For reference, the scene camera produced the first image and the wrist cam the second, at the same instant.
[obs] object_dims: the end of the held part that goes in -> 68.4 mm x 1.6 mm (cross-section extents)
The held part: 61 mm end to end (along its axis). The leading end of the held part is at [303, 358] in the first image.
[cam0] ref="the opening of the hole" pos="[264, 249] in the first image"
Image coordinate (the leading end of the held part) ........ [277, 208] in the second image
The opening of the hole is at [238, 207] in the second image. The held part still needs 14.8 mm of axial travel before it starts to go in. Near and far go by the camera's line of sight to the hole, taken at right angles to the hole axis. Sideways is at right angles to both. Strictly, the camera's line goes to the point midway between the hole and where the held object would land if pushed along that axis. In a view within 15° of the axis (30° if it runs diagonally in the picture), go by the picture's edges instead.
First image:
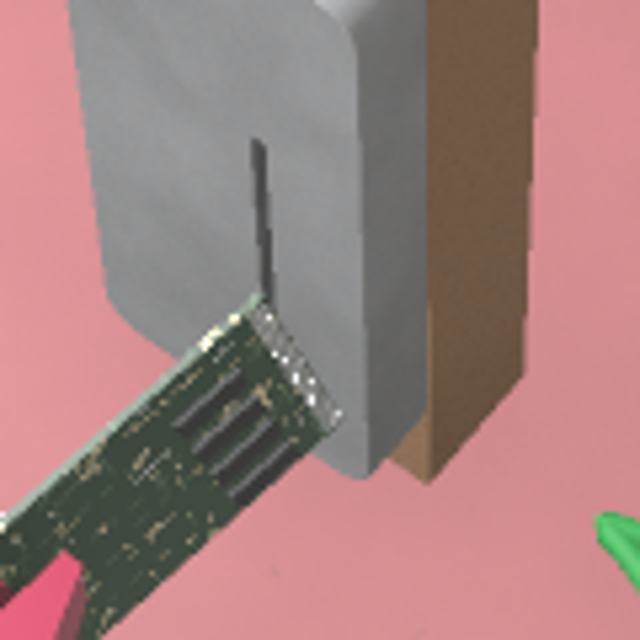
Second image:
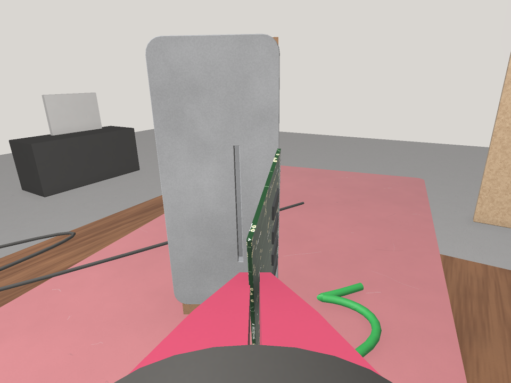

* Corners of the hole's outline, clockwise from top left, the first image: [251, 137], [264, 145], [277, 353], [265, 345]
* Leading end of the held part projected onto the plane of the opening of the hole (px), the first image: [358, 298]
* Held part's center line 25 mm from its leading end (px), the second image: [269, 242]
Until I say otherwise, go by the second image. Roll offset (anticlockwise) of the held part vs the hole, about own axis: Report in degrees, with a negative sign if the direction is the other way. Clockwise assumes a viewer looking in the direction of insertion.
-1
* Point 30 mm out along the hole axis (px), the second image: [235, 231]
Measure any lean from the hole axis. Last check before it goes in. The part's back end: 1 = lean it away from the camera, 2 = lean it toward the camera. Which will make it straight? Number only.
2
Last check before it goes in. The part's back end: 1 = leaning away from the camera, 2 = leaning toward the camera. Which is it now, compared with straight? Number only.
1
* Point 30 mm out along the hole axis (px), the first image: [151, 369]
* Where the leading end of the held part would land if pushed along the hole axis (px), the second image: [276, 198]
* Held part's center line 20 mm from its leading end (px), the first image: [213, 438]
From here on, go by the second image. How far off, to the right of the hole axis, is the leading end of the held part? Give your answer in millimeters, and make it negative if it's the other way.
21
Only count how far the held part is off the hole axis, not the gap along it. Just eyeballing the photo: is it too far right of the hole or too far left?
It's too far right.
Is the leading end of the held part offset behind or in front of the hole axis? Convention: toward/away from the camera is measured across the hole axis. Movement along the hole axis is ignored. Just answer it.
In front
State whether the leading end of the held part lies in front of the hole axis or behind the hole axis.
In front
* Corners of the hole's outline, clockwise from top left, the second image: [233, 146], [239, 146], [242, 261], [238, 261]
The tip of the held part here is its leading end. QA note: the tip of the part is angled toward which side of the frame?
Right
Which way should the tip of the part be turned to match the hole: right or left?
Left
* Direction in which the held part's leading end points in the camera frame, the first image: [0.73, -0.64, 0.22]
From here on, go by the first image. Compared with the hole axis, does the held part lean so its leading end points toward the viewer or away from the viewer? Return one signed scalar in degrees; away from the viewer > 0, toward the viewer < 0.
-19
